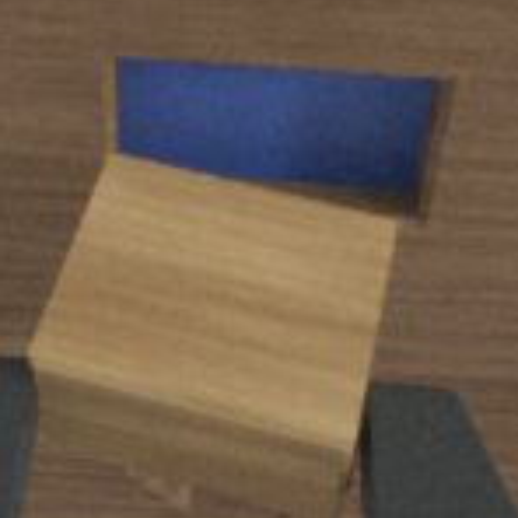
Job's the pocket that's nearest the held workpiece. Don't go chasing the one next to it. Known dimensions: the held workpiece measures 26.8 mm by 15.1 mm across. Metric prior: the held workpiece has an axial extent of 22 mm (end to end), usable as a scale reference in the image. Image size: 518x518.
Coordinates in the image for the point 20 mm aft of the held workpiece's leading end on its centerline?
(191, 426)
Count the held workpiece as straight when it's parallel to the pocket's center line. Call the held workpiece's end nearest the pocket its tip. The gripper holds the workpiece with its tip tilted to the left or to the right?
The tip is tilted to the right.
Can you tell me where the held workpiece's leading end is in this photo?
(249, 228)
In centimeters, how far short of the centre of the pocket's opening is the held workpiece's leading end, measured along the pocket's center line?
0.66 cm
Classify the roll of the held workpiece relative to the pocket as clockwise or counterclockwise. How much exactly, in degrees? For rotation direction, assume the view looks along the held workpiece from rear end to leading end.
0.0°
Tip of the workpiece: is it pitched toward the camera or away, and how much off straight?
Toward, 6.9°
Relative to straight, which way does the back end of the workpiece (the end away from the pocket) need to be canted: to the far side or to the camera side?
Camera side
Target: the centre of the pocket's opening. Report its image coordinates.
(272, 147)
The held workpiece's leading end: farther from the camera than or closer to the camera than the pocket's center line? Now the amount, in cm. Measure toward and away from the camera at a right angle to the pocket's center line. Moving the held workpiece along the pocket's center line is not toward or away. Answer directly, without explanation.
farther, 0.41 cm
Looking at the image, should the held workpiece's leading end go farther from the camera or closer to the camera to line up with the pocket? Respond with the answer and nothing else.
closer
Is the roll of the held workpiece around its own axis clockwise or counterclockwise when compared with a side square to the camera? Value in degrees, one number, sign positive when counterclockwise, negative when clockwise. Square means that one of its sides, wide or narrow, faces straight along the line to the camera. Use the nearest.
6.8
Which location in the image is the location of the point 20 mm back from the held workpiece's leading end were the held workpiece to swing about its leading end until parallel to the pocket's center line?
(242, 418)
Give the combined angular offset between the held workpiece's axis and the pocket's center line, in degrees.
14.1°
